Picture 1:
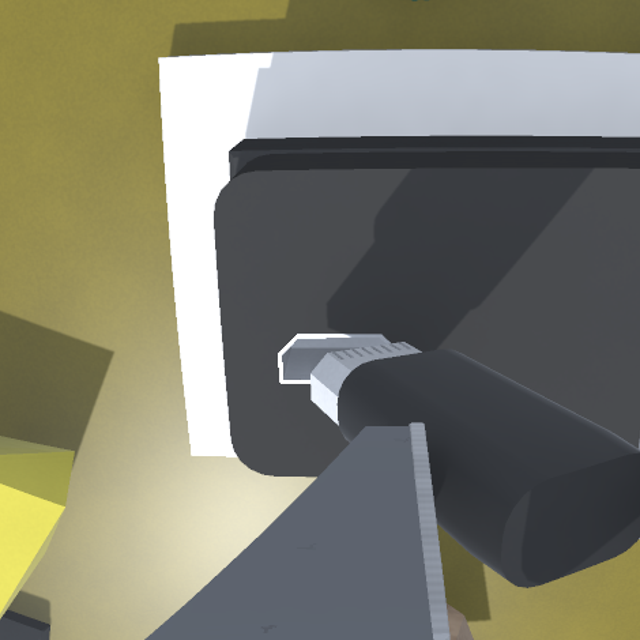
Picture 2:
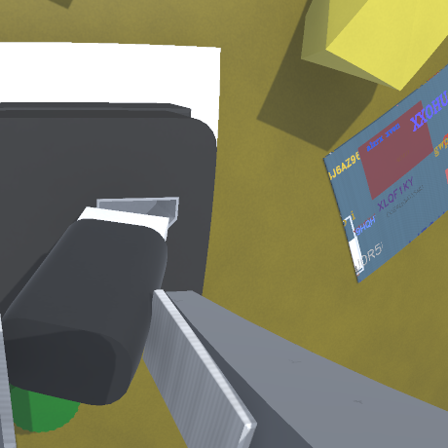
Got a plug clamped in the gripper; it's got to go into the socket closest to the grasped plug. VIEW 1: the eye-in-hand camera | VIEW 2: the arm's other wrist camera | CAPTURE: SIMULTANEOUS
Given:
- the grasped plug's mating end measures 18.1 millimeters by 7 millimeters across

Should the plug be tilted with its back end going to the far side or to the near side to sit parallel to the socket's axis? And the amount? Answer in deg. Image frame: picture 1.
far side, 7.2 degrees
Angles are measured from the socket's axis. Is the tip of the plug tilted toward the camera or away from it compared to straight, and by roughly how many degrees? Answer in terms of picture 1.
Away from the camera, 7.2°
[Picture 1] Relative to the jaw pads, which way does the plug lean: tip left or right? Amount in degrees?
left, 25.0 degrees
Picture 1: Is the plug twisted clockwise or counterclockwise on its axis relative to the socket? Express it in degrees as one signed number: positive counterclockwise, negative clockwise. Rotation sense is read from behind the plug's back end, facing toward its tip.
-1.3
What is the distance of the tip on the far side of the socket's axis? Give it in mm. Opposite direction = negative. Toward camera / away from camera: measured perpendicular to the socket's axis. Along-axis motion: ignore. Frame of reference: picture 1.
-1.1
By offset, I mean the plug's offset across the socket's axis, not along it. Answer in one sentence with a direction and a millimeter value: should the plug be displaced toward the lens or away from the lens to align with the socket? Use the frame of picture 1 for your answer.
It should be displaced 1.1 mm away from the lens.
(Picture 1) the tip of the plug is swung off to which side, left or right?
left
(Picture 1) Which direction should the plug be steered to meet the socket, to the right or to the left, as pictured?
It should be steered to the left.
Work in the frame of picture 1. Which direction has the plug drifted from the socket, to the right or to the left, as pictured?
It has drifted to the right.
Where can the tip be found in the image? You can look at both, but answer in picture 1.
[366, 368]
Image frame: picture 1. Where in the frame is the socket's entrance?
[339, 358]
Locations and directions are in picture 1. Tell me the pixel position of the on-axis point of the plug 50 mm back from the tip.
[572, 512]
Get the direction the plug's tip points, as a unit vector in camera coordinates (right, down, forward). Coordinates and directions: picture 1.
[-0.40, -0.15, 0.90]
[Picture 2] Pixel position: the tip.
[126, 227]
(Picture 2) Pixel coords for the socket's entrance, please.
[137, 216]
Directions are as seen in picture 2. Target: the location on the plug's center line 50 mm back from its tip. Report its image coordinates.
[63, 355]
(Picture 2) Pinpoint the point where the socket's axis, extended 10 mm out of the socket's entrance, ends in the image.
[151, 229]
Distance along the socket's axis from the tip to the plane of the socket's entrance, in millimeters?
5.5 mm
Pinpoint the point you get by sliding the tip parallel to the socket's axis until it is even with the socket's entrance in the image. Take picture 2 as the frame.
[119, 219]
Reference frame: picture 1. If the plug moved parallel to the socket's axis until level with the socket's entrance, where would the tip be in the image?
[366, 354]
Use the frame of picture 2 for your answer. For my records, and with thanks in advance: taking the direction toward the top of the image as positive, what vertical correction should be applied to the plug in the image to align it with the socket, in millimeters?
+0.8 mm
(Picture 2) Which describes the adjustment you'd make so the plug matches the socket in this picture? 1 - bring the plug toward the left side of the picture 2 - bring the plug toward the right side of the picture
2
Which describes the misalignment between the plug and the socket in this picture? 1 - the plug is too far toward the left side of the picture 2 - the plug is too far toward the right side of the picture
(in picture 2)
1
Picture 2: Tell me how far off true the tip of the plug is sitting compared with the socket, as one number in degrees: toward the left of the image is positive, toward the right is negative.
-25.0°
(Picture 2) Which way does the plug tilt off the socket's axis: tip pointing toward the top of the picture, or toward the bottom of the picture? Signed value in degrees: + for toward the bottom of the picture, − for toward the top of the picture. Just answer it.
-5.0
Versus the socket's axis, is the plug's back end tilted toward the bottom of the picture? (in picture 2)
yes
